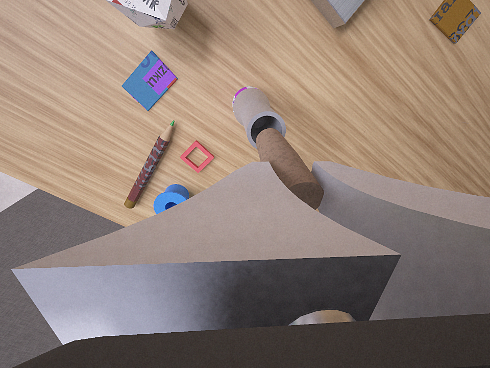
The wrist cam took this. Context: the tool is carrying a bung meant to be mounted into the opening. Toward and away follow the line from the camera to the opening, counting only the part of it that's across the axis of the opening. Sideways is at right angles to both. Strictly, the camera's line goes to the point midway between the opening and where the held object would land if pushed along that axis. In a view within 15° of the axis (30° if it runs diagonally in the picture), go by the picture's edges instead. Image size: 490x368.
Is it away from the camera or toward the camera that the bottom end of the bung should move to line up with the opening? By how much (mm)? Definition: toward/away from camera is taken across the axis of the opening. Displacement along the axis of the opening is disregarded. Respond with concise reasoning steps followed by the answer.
Tip at [268, 140], opening at [266, 131]
Gap along the axis ≈ 8.1 mm
Pushed straight in, it lands at [265, 135]
Its miss has a component of 3.1 px away from the camera
Scale that way ≈ 1.91 px/mm
Offset = 3.1 / 1.91 = 1.6 mm
Answer: Toward, 1.6 mm

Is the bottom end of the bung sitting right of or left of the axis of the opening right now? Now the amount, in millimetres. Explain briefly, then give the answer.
Tip at [268, 140], opening at [266, 131]
Gap along the axis ≈ 8.1 mm
Pushed straight in, it lands at [265, 135]
Its miss has a component of 2.5 px left
Scale that way ≈ 2.03 px/mm
Offset = 2.5 / 2.03 = 1.2 mm
Answer: Left, 1.2 mm

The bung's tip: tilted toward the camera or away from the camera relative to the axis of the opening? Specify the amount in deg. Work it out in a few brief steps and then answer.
If it were straight, the bung would be seen about 19° from end-on
It's seen about 33° from end-on
Its rear end leans 33 - 19 = 14° away from the camera, so its tip points toward the camera
Answer: Toward, 14°

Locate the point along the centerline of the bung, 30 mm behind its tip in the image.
[288, 179]

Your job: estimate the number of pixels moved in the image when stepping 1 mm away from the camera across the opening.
1.9

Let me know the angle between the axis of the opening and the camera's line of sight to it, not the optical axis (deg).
17°

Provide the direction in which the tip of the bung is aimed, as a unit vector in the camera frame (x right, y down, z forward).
[-0.16, -0.63, 0.76]

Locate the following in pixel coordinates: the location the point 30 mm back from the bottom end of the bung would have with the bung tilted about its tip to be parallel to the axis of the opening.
[283, 165]
